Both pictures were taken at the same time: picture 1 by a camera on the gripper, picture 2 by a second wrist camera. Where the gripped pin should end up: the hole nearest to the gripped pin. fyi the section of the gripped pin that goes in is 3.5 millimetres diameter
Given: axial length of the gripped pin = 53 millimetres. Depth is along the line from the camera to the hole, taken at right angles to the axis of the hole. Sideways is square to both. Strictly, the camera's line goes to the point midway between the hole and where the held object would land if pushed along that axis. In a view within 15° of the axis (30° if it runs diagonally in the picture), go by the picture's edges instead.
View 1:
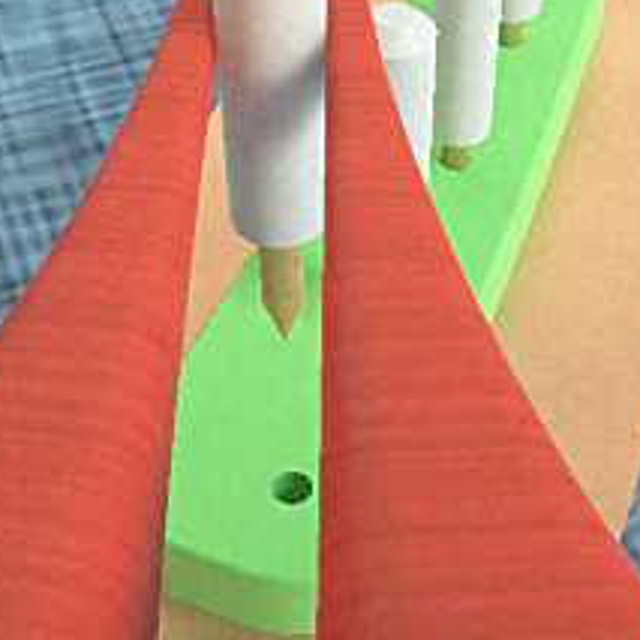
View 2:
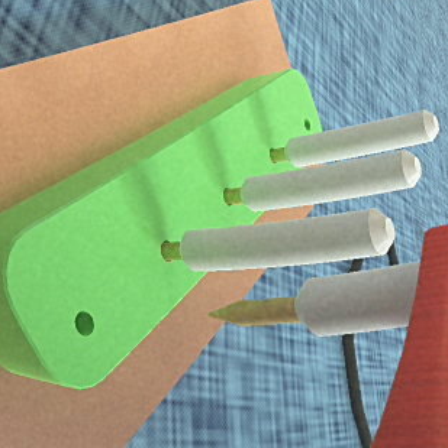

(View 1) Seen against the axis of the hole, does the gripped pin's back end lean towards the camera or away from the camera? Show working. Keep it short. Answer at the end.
If it were straight, the gripped pin would be seen about 37° from end-on
It's seen about 39° from end-on
Its back end leans 39 - 37 = 2° away from the camera, so its leading end points towards the camera
Answer: away

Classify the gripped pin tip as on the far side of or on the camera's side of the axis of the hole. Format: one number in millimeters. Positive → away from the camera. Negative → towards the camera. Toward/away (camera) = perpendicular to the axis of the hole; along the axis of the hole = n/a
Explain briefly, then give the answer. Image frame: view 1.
View 1: leading end at (285, 336), hole at (292, 487)
View 2: leading end at (208, 314), hole at (84, 323)
Let g be the gap along the axis, d the offset away from view 1's camera, and s the offset to the right in view 1
s ≈ 0.2 mm
In view 1 it looks 13.9 mm out along the axis: 0.49 g + 0.87 d = 13.9
In view 2 it looks -2.5 mm across the axis (down is positive): -0.88 d + 0.48 s = -2.5
Solving: g = 23.1 mm, d = 3.0 mm
Answer: 3.0

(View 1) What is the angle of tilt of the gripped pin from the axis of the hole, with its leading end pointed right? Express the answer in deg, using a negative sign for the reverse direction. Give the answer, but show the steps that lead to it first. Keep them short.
Leading end at (285, 336)
30 mm back along its center line: (273, 84)
If it were straight, that would be at (273, 93)
The difference has a component of 0.3 px left
At about 13.96 px/mm, that's 0.3 / 13.96 = 0.0 mm
Its back end leans asin(0.0 / 30) = 0° that way
Answer: 0

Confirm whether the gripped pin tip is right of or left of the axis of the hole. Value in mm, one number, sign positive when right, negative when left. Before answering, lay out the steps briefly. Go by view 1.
Leading end at (285, 336), hole at (292, 487)
Gap along the axis ≈ 23.0 mm
Pushed straight in, it lands at (292, 463)
Its miss has a component of 1.6 px right
Scale that way ≈ 10.41 px/mm
Offset = 1.6 / 10.41 = 0.2 mm
Answer: 0.2
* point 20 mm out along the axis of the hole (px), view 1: (285, 381)
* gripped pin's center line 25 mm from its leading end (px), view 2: (382, 298)
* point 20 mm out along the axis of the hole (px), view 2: (185, 331)
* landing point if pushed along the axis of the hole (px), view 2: (91, 308)
